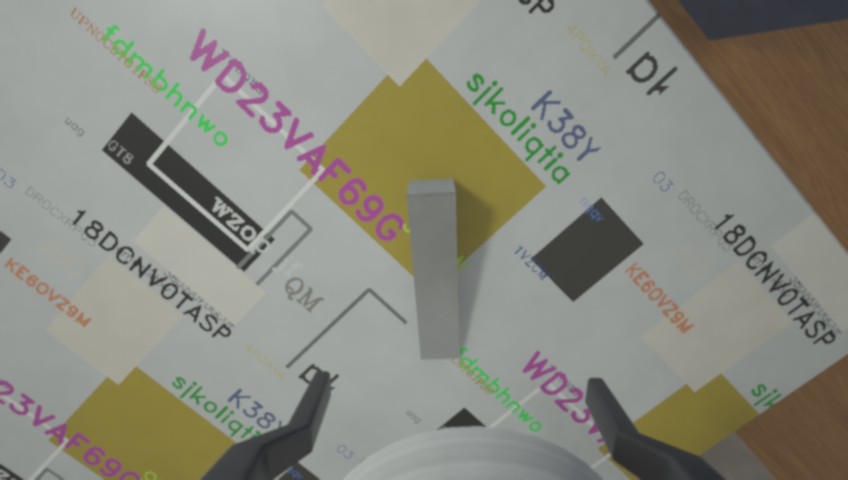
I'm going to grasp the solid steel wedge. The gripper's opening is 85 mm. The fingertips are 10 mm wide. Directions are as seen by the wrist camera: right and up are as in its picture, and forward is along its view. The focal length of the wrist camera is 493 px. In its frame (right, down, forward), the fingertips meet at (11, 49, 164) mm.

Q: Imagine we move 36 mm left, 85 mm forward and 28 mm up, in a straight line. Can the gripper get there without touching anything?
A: Yes.

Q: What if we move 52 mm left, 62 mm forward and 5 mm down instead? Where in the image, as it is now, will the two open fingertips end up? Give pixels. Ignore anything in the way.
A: (242, 356) and (427, 361)

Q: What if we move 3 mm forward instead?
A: (332, 382) and (583, 388)

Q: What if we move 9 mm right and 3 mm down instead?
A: (357, 394) and (613, 400)

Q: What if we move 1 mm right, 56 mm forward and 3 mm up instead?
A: (356, 340) and (546, 344)
